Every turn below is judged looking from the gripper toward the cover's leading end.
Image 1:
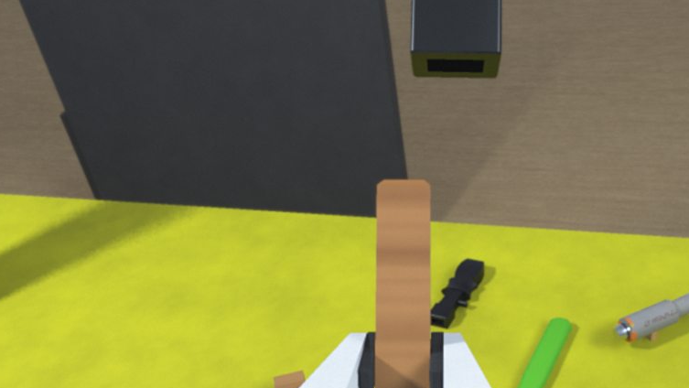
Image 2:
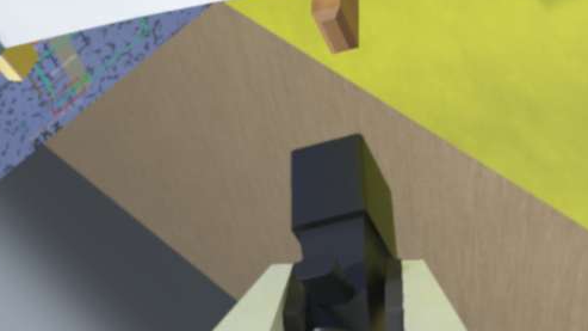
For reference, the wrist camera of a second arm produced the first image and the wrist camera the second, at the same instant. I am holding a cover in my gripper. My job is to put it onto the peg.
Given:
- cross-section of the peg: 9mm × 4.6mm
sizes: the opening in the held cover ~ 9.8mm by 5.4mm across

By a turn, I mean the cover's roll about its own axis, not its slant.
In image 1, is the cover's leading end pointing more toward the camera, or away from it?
toward

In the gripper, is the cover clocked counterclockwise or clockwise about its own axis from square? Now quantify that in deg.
counterclockwise, 16°
